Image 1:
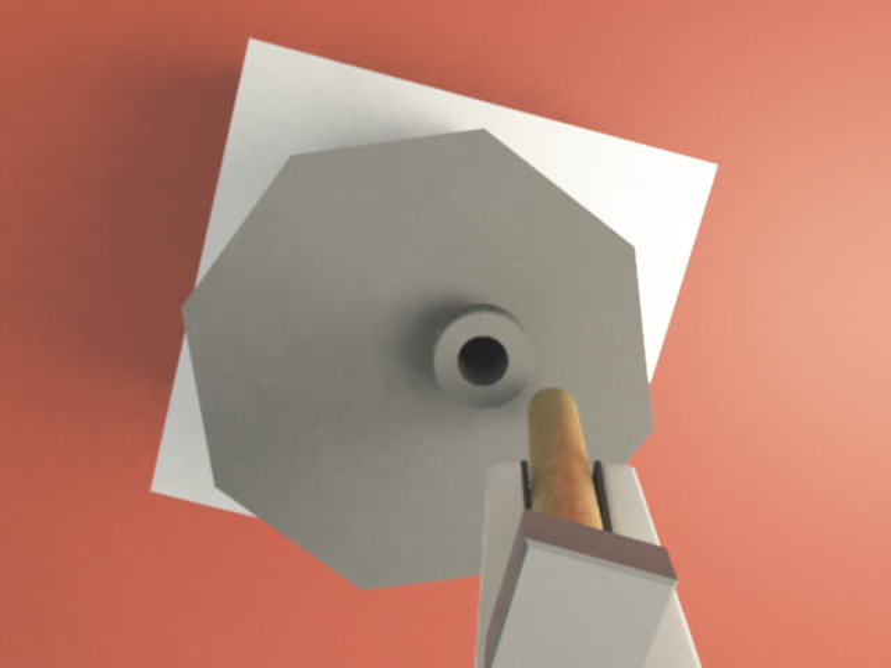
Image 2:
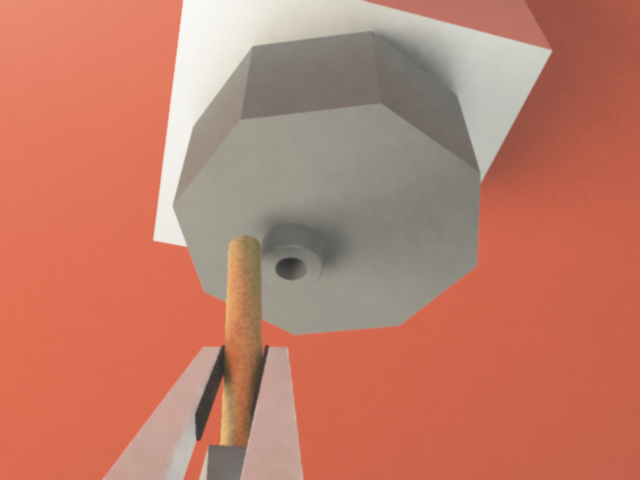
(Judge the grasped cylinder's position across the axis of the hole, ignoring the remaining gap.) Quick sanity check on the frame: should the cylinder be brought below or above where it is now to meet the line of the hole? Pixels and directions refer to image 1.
Above

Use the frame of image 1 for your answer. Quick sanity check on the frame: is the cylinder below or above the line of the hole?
Below

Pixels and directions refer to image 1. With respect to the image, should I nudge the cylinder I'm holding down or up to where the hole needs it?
up

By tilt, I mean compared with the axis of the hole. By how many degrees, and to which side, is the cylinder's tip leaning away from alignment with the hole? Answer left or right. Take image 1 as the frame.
4.5 degrees, right

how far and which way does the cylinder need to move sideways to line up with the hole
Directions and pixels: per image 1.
11 mm left

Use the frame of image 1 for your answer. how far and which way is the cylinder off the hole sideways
11 mm right

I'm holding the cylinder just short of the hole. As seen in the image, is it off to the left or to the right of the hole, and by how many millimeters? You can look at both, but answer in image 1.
To the right, 11 mm

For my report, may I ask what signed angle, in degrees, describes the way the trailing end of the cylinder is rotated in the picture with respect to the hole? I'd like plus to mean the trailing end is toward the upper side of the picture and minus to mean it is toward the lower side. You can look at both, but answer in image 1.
-2.3°

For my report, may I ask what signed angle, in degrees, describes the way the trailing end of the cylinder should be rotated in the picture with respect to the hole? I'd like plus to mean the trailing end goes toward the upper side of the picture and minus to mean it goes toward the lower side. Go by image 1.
+2.3°
